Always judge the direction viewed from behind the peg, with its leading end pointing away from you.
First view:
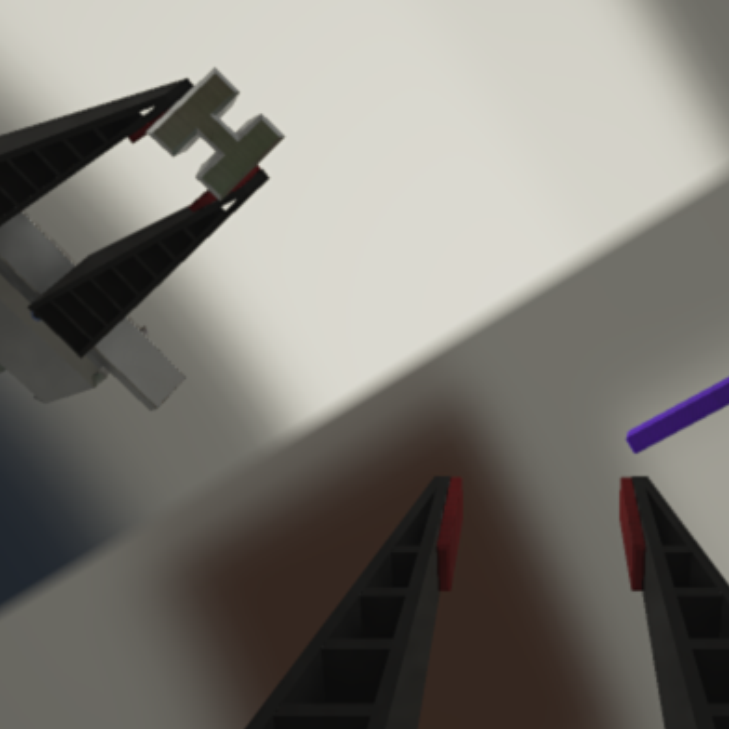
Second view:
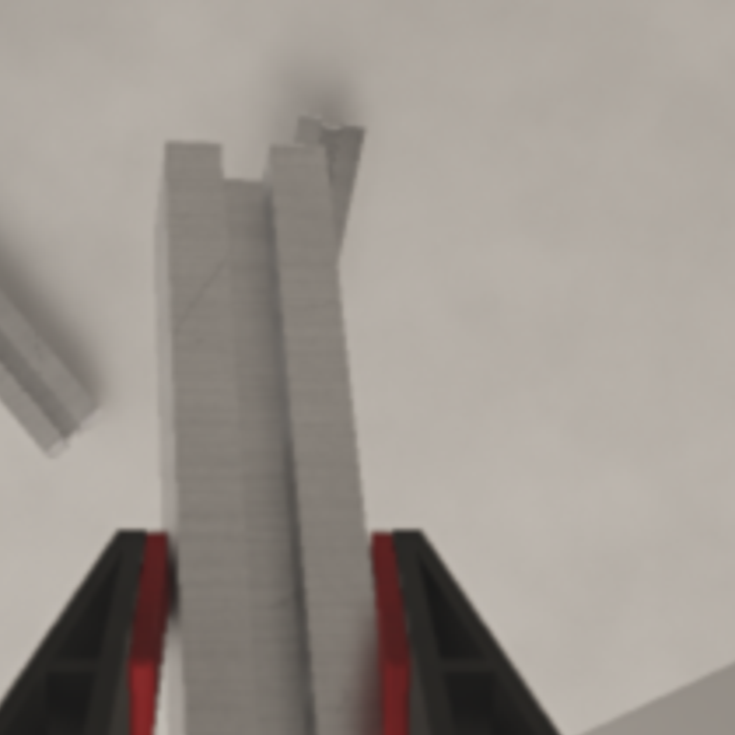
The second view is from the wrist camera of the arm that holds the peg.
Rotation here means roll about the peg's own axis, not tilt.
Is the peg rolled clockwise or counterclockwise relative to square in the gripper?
clockwise
